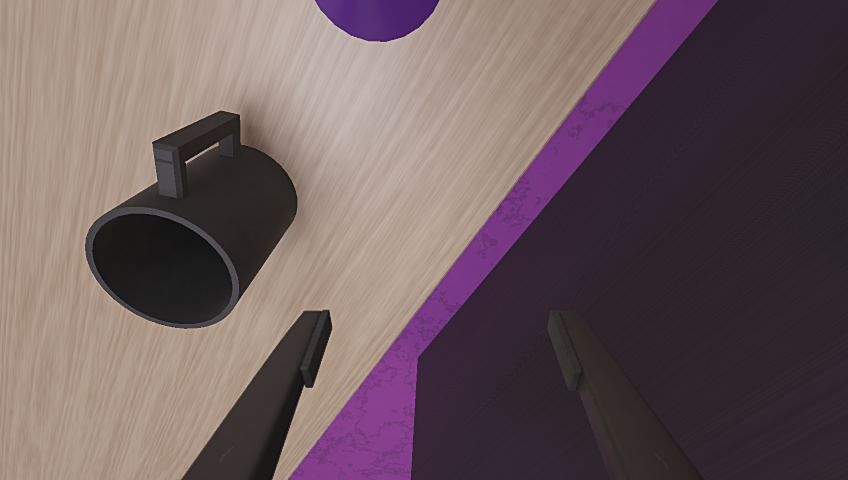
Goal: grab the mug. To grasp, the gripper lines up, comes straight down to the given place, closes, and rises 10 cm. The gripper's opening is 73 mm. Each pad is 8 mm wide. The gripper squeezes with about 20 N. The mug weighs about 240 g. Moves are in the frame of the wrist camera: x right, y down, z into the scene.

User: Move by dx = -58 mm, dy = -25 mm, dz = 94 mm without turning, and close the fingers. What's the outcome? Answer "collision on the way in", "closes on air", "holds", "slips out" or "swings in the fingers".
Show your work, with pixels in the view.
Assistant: Open fingertips: (270, 242) and (396, 241)
Their height above the table: 75 mm
Way in: a finger hits the mug at (235, 272).
Answer: collision on the way in

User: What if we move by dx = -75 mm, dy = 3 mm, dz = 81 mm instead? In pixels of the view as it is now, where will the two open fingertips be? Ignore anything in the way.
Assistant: (228, 294) and (361, 294)

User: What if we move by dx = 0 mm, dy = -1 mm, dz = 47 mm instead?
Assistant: (355, 296) and (515, 296)

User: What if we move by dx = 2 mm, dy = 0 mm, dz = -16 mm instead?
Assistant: (326, 329) and (574, 330)
